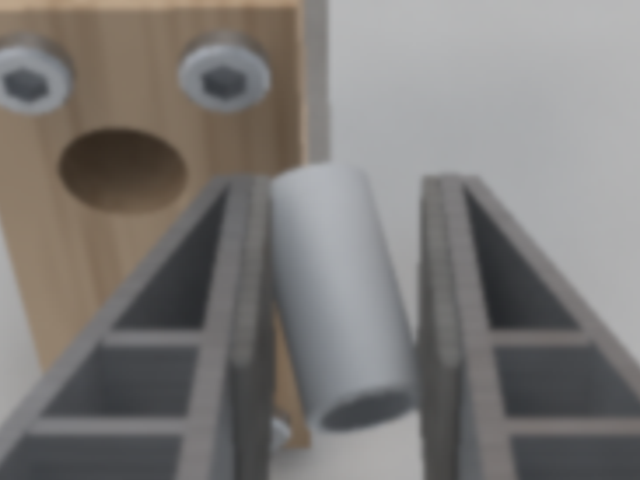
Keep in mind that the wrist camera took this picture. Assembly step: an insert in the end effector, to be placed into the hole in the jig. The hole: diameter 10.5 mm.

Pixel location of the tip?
[310, 193]

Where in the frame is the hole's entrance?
[123, 173]

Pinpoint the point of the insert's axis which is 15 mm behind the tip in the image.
[355, 366]

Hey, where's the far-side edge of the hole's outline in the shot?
[124, 215]

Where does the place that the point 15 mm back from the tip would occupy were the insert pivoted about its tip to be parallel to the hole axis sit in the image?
[311, 347]

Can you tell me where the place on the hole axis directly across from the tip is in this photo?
[120, 201]

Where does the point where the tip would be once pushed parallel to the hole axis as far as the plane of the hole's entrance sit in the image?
[310, 165]

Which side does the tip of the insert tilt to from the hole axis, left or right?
Left

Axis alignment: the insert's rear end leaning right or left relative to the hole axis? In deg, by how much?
Right, 14°

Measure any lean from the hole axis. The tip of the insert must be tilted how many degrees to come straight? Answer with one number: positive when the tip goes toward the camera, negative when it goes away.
-14°

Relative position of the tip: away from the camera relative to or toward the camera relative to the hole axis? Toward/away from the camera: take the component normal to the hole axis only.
Toward

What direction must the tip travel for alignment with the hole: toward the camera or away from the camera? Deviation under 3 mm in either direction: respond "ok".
ok
